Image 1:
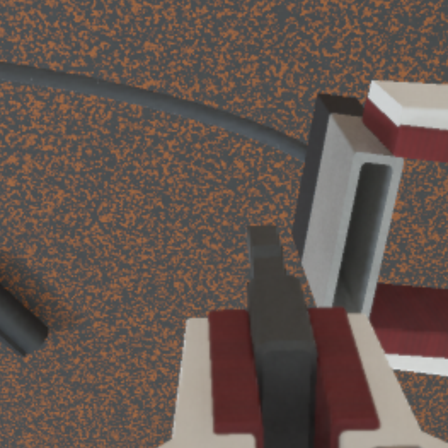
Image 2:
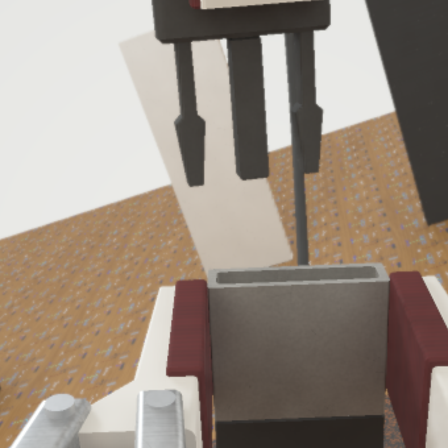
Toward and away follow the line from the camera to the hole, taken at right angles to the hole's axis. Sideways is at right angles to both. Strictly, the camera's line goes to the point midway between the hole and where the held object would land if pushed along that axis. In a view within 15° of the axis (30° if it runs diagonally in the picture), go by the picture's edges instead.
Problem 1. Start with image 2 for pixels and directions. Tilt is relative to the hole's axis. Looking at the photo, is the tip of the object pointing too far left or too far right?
It's pointing too far right.
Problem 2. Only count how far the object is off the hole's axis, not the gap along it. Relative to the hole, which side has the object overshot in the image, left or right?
Left
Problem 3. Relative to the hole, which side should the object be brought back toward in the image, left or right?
Right
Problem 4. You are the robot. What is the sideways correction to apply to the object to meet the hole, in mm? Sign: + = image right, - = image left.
+8.8 mm
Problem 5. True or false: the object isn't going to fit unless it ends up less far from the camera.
True
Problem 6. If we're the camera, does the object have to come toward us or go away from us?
toward us
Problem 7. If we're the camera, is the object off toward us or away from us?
away from us
